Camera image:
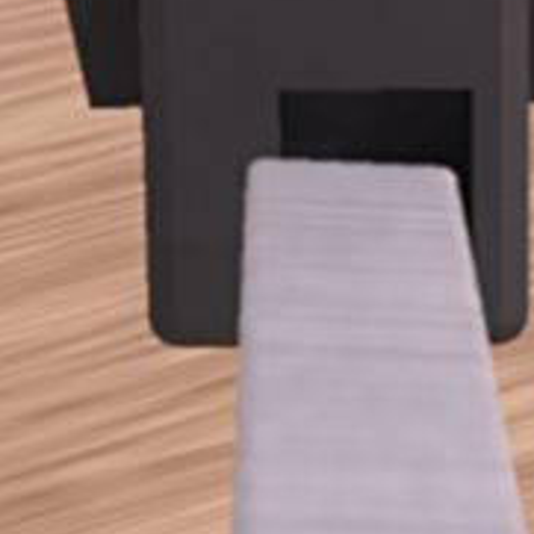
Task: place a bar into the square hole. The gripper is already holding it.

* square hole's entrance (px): (377, 182)
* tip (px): (346, 262)
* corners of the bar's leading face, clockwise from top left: (248, 158), (456, 168), (443, 364), (239, 354)
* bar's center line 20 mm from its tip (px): (352, 355)
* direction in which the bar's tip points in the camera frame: [0.02, -0.26, 0.97]
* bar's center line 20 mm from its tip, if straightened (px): (348, 351)
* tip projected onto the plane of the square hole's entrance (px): (345, 167)

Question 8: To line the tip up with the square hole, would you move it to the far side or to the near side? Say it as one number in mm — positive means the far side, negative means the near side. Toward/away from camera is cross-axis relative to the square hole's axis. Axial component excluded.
+1.4

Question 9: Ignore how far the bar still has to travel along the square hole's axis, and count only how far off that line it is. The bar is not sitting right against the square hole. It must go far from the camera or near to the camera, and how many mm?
Far from the camera, by 1.4 mm.

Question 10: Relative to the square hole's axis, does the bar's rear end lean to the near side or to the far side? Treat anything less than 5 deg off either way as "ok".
ok

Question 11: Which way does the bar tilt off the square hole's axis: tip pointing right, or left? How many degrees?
left, 1 deg

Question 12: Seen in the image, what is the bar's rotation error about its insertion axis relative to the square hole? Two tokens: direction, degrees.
clockwise 4
